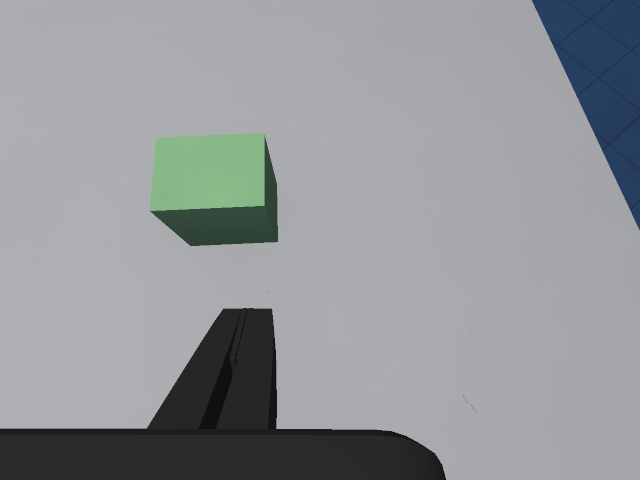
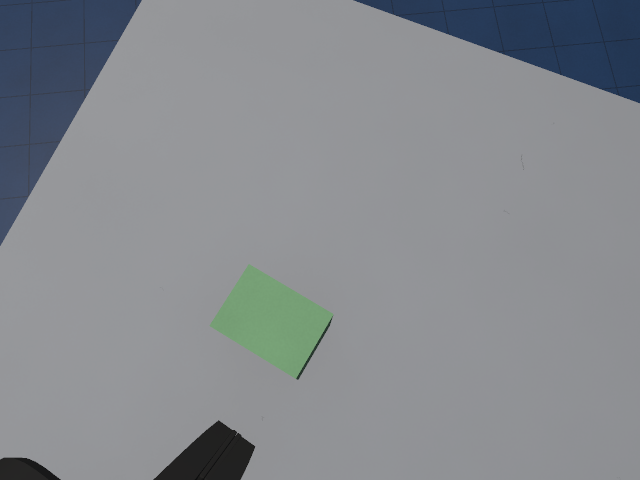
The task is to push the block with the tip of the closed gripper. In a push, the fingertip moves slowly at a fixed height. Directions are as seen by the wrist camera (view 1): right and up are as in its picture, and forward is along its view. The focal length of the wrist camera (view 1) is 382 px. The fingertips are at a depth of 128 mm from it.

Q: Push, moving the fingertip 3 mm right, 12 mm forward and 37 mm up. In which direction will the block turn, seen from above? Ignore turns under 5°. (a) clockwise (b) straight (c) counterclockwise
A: c
